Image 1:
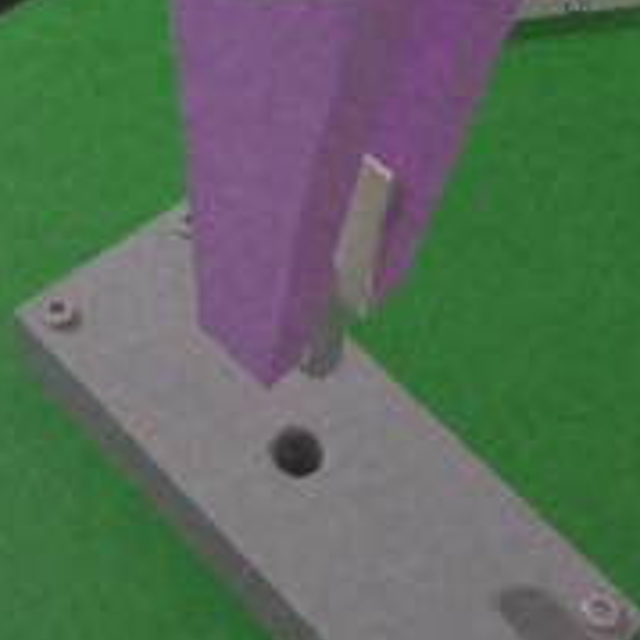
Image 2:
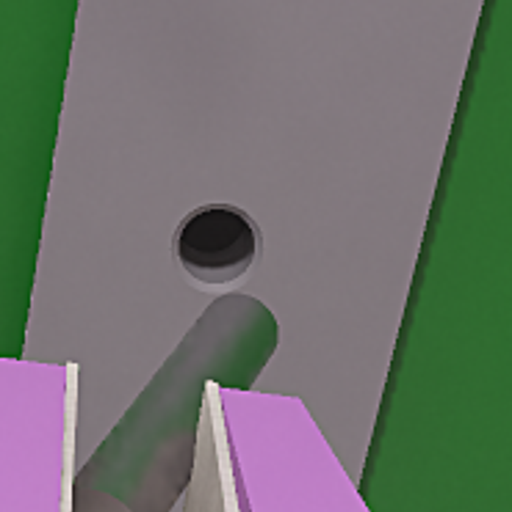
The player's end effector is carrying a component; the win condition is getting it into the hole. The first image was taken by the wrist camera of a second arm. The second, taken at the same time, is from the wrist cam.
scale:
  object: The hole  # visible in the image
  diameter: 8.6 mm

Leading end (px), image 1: (318, 353)
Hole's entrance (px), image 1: (299, 451)
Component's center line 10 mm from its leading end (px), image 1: (316, 336)
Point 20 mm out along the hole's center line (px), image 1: (310, 387)
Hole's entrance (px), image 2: (217, 248)
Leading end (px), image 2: (239, 331)
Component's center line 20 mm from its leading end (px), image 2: (175, 420)
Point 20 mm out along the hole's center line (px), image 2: (228, 301)
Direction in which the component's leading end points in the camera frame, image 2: [0.34, -0.48, 0.81]
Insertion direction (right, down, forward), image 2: [0.01, -0.42, 0.91]
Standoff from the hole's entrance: 2.93 cm
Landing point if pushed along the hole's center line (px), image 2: (220, 249)
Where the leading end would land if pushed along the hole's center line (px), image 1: (301, 450)
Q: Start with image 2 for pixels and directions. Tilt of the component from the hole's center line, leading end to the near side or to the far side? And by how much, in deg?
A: 1.0 degrees to the near side
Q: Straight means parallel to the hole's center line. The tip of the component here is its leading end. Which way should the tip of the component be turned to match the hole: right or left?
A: Left
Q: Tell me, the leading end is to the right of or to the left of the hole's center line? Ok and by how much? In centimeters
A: 0.04 cm right
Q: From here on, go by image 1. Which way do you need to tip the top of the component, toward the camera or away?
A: away
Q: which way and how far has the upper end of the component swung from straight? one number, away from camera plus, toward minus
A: -20.1°
